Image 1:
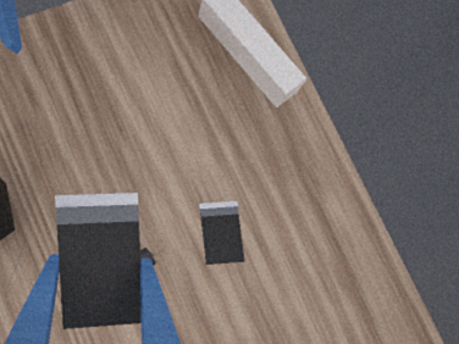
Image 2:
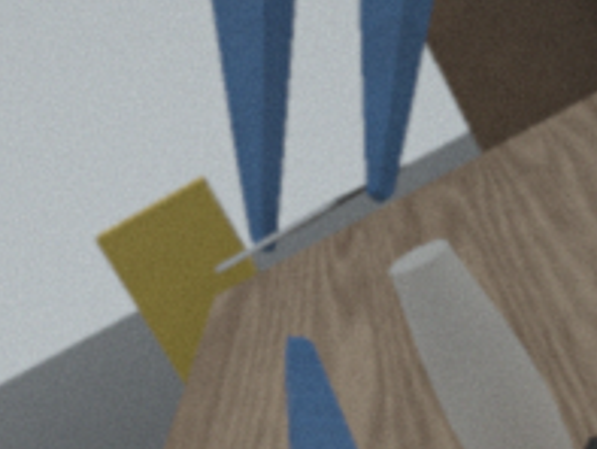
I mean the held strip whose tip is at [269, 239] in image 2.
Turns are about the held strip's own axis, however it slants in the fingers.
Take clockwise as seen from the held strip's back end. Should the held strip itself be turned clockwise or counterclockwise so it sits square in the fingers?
counterclockwise
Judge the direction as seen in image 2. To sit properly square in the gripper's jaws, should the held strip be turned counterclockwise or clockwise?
clockwise
